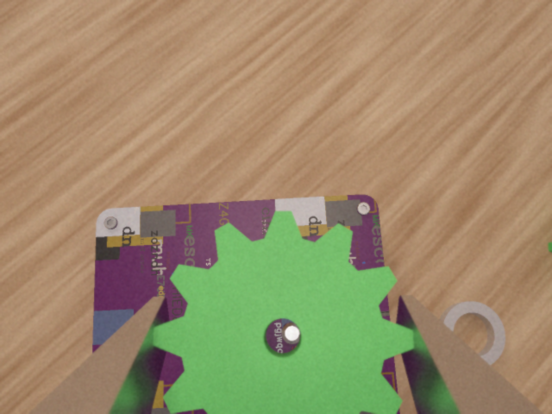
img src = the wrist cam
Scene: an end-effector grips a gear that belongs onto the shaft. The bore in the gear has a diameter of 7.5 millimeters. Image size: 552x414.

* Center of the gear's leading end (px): (282, 335)
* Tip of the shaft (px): (292, 333)
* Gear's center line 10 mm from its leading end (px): (282, 337)
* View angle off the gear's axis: 2°
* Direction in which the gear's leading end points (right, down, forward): [0.02, 0.22, 0.97]
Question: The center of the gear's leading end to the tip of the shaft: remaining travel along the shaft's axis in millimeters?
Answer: Can't tell exactly from nearly end-on: probably 17 to 31 mm. A look from the side would settle it.
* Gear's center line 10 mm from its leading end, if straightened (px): (282, 336)
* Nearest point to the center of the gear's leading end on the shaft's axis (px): (293, 335)
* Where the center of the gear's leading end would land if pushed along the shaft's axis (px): (282, 333)
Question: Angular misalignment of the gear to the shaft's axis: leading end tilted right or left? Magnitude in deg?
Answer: 0°
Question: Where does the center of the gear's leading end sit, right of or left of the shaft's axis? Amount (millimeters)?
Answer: Left, 2 mm
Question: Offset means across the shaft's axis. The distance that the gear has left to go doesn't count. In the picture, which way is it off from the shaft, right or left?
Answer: left
